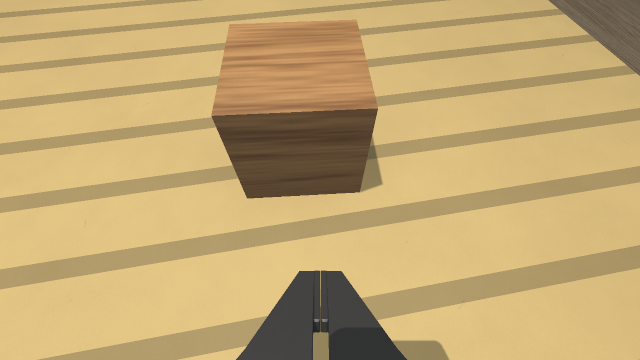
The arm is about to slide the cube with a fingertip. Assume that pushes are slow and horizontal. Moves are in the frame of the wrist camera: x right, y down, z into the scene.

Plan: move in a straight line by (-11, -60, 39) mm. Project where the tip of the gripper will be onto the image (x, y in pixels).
(297, 123)

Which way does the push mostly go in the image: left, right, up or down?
up

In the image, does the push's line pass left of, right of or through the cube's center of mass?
Through it

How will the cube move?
It slides along with almost no turn.
